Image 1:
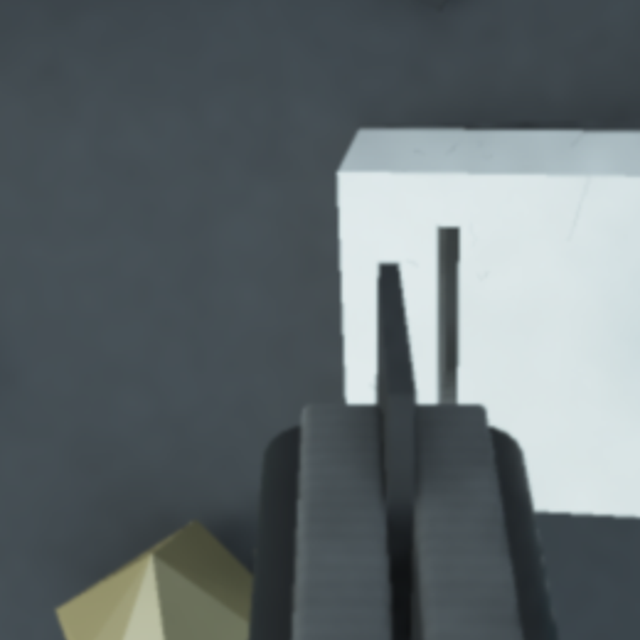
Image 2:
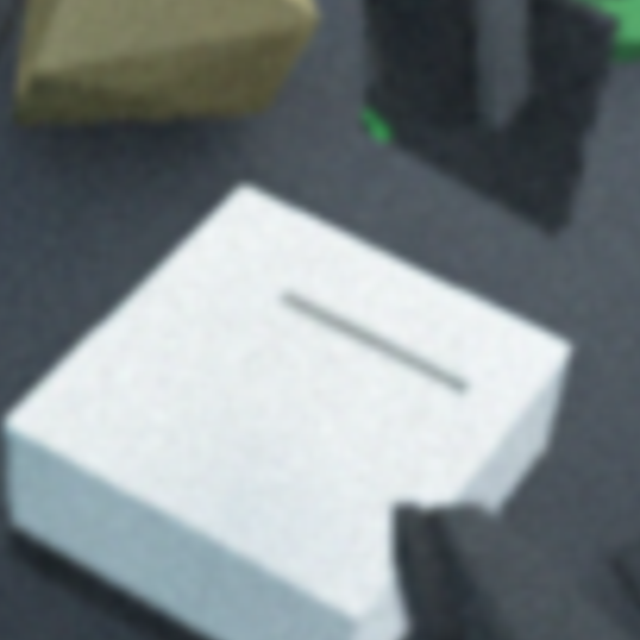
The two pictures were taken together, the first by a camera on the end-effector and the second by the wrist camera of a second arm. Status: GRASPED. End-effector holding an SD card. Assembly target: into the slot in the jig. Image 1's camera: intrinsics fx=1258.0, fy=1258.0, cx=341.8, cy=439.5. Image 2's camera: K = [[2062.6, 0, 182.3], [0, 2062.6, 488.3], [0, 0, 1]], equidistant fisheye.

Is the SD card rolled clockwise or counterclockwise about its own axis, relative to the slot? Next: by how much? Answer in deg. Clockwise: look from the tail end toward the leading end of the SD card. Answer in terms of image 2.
Clockwise, 2 degrees
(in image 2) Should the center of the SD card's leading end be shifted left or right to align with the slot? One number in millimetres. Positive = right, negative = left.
-6.7
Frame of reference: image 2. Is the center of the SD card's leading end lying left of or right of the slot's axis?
Right
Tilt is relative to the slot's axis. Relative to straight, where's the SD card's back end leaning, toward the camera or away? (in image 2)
It's leaning toward the camera.
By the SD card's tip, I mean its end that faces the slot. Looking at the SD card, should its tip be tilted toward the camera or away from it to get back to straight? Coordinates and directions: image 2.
toward
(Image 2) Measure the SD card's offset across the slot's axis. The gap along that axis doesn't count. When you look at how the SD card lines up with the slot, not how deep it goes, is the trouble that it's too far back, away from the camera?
Yes
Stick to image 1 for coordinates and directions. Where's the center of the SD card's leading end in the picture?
(386, 376)
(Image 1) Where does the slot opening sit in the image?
(447, 324)
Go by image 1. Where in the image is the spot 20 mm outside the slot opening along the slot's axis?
(431, 405)
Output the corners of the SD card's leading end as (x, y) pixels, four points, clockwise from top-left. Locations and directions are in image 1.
(377, 260), (399, 260), (394, 483), (374, 483)
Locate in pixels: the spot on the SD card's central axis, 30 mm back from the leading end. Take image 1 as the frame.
(398, 526)
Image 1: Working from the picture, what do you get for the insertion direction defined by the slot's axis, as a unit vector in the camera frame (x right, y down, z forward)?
[0.16, -0.50, 0.85]
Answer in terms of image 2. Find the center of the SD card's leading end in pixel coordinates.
(463, 177)
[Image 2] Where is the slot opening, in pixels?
(373, 341)
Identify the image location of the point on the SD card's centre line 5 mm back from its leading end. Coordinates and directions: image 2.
(469, 147)
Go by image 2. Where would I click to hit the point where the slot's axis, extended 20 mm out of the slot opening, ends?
(393, 209)
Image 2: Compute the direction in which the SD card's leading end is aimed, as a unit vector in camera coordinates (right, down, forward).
[-0.01, 0.49, 0.87]
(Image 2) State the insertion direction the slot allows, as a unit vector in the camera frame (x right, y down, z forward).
[-0.03, 0.63, 0.77]
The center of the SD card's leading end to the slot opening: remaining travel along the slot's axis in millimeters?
24.6 mm
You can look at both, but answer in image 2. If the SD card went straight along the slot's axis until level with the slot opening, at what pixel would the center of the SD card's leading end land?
(434, 341)
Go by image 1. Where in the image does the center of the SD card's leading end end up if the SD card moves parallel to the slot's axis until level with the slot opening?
(413, 280)
